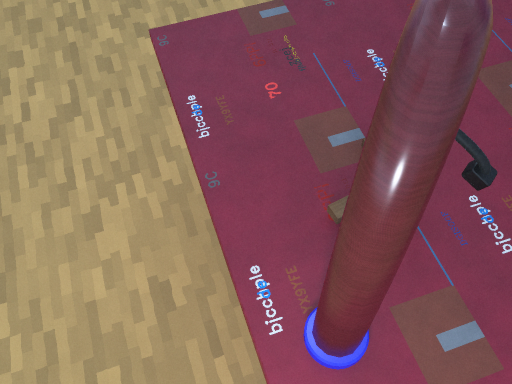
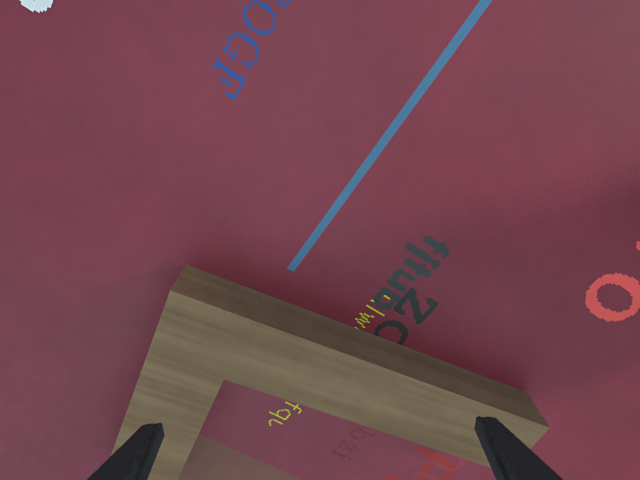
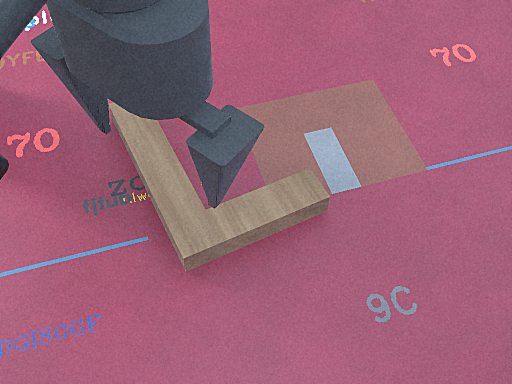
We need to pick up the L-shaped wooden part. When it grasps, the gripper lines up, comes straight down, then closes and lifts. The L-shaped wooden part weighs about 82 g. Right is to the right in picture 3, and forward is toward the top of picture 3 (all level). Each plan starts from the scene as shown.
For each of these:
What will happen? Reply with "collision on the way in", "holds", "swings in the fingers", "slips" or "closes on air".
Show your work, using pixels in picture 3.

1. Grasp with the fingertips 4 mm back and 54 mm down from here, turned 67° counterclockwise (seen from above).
Open fingertips: [105, 239] and [221, 189]
Their height above the table: -6 mm
Way in: a finger hits the table at [223, 186].
Answer: collision on the way in

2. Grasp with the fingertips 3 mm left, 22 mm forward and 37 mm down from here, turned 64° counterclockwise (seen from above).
Open fingertips: [101, 195] and [220, 153]
Their height above the table: 10 mm
Way in: clear.
The fingers overlap it by 9 mm from their tips.
Width at the pads: 28 mm
Once gripped, the pads press on it head-on.
Weight: about 82 g
Center of mass: [198, 187], 32 mm horizontally from the middle of where it's gripped
The pads can hold that.
Answer: holds

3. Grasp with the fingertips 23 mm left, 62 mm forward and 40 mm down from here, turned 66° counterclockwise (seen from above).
Open fingertips: [85, 156] and [197, 115]
Their height above the table: 7 mm
Way in: clear.
The fingers overlap it by 12 mm from their tips.
Width at the pads: 28 mm
Once gripped, the pads press on it head-on.
Weight: about 82 g
Center of mass: [198, 187], 71 mm horizontally from the middle of where it's gripped
The pads can hold that.
Answer: holds

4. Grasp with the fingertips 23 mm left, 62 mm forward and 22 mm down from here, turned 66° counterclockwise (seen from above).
Open fingertips: [80, 141] and [195, 99]
Their height above the table: 26 mm
Way in: clear.
Between the pads: nothing. They close 6 mm short of it.
Answer: closes on air

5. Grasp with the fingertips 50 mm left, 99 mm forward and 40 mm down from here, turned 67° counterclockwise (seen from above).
Open fingertips: [60, 121] and [168, 82]
Their height above the table: 8 mm
Way in: clear.
Between the pads: nothing. They close 9 mm to the side of it.
Answer: closes on air

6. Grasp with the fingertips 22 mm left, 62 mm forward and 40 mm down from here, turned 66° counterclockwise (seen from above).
Open fingertips: [86, 156] and [198, 115]
Their height above the table: 8 mm
Way in: clear.
The fingers overlap it by 12 mm from their tips.
Width at the pads: 28 mm
Once gripped, the pads press on it head-on.
Weight: about 82 g
Center of mass: [198, 187], 71 mm horizontally from the middle of where it's gripped
The pads can hold that.
Answer: holds
